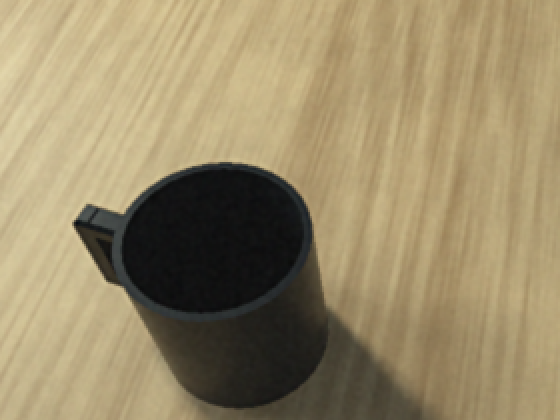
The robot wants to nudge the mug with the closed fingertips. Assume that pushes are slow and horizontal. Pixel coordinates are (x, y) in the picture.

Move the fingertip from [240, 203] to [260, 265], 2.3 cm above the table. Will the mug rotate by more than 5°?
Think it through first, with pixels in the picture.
In the picture, it goes mostly down.
The center of mass is at [223, 294]. Projected to the push's height, it's at [227, 305].
The push's line passes right of the center of mass.
Pushing down, right of the center of mass, turns it clockwise.
Answer: Yes.
